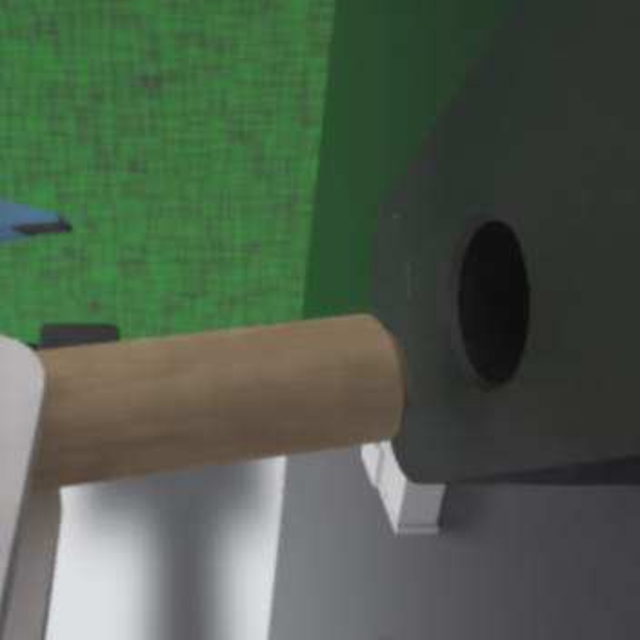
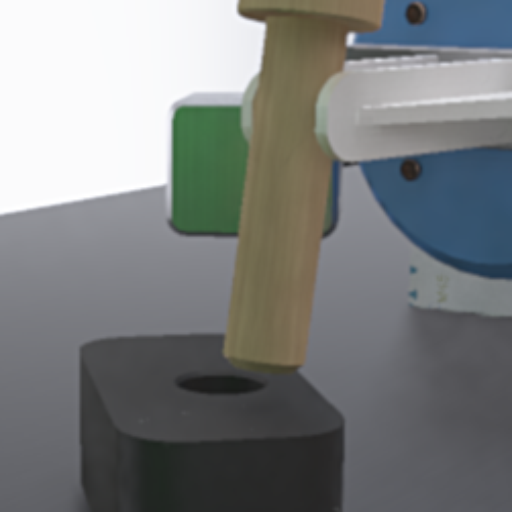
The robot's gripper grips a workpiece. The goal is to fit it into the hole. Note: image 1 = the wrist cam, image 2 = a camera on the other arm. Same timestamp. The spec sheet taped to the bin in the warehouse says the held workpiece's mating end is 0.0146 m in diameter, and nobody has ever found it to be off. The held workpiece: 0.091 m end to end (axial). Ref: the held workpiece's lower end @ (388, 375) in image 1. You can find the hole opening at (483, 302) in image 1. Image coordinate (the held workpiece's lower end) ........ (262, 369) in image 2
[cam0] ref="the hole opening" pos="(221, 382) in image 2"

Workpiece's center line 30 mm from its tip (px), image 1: (130, 408)
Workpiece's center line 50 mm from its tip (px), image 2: (299, 89)
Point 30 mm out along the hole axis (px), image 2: (222, 223)
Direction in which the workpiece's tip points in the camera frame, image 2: [-0.12, 0.99, 0.07]
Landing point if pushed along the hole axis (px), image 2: (262, 400)
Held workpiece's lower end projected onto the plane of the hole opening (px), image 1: (438, 375)

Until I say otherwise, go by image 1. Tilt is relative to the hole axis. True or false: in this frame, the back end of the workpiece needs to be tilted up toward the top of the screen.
True

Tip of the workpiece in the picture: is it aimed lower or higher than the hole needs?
higher

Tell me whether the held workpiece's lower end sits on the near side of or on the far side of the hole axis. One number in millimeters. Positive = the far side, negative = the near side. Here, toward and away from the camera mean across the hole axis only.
12

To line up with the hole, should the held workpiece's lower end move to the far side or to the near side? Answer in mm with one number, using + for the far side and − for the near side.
-12

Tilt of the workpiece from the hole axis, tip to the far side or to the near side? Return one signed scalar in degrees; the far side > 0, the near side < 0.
8

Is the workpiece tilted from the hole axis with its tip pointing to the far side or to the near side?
Far side

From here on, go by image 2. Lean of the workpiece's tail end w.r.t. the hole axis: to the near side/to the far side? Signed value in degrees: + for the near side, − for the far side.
-8

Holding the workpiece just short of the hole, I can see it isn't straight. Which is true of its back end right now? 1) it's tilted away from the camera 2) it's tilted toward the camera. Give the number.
1
